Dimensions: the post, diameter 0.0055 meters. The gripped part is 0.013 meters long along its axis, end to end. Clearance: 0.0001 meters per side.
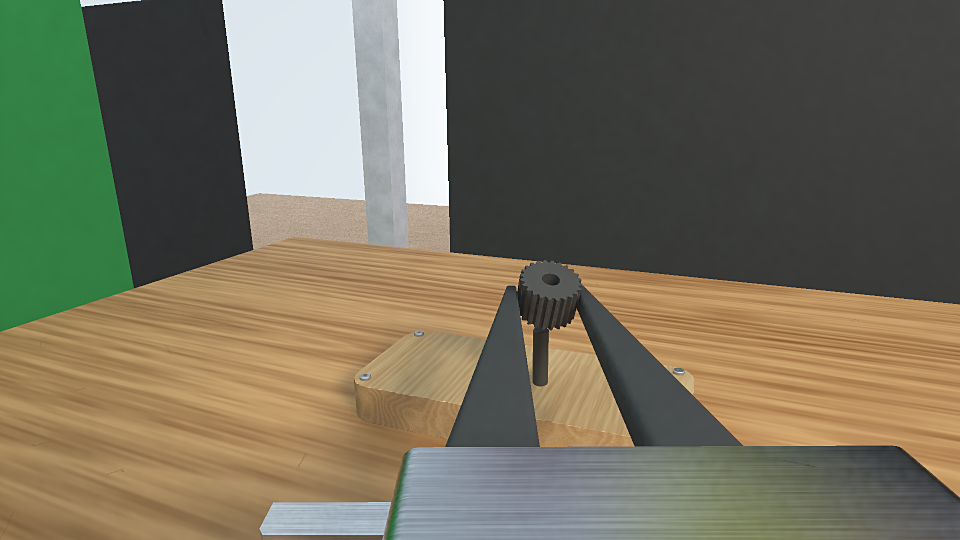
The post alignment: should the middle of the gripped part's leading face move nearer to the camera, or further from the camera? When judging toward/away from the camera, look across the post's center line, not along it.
Further
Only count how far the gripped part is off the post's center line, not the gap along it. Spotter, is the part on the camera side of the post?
Yes
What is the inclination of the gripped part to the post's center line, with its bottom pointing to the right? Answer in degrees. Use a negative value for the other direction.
-7.9
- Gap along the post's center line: 10.3 mm
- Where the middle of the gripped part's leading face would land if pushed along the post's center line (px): (544, 338)
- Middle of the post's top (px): (541, 329)
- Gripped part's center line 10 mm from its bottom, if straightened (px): (545, 279)
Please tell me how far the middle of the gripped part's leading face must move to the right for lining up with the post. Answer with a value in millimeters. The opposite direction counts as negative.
-1.2
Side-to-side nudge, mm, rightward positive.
-1.2 mm
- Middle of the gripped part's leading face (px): (544, 309)
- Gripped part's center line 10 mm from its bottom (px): (549, 285)
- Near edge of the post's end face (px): (540, 332)
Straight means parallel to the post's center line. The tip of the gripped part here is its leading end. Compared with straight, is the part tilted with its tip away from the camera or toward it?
It's tilted with its tip away from the camera.
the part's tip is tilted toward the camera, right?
no
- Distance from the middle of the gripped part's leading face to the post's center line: 7.9 mm
